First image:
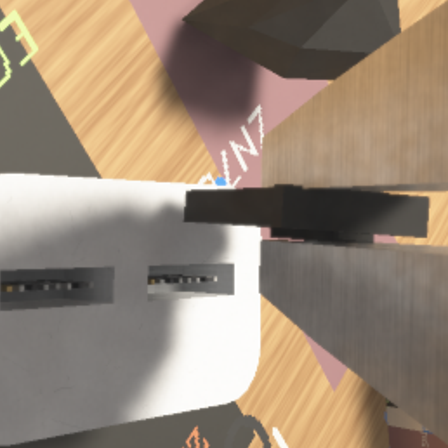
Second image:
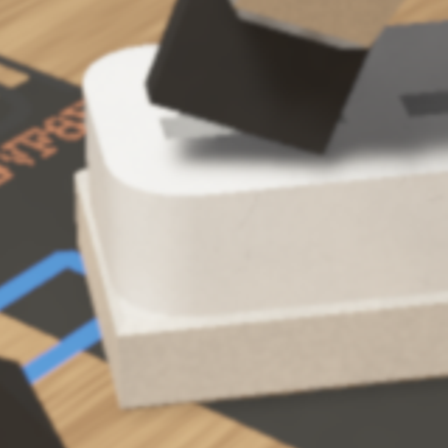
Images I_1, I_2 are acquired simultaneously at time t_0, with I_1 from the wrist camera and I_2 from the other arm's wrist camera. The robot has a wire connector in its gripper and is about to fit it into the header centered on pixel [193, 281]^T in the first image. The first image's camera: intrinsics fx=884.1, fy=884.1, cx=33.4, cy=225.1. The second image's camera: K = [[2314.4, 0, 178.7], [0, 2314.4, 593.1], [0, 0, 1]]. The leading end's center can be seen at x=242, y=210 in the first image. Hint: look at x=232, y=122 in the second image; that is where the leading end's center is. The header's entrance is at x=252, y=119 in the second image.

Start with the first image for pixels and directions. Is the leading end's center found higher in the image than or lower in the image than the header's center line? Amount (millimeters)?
higher, 10 mm
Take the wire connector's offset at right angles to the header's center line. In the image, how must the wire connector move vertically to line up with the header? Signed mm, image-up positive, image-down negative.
-10 mm
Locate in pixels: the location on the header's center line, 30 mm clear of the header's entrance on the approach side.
x=388, y=294
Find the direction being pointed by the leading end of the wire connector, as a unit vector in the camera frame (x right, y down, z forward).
[-0.31, -0.02, 0.95]
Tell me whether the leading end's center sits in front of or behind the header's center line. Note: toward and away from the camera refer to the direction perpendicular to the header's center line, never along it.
behind
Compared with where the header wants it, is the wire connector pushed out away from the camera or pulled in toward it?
Pushed out
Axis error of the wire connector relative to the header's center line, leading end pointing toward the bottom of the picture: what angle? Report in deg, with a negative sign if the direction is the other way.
-2
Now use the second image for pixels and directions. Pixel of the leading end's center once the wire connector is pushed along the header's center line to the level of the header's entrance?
x=232, y=171
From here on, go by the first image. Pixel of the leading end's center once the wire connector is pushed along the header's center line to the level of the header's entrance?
x=211, y=210
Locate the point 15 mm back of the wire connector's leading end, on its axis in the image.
x=305, y=211
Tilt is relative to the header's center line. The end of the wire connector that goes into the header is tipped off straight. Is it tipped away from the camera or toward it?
away
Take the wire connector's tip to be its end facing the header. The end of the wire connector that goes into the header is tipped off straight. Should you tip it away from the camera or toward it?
toward
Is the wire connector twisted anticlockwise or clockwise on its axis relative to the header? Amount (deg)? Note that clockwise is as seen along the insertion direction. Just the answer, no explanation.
clockwise, 3°
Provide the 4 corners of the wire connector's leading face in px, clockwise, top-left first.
x=184, y=189, x=299, y=199, x=297, y=230, x=182, y=221
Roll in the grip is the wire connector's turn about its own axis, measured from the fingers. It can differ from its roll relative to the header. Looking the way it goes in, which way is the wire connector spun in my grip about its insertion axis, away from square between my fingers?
Clockwise
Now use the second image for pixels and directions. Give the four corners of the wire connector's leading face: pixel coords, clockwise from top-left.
x=141, y=86, x=315, y=137, x=322, y=157, x=146, y=105
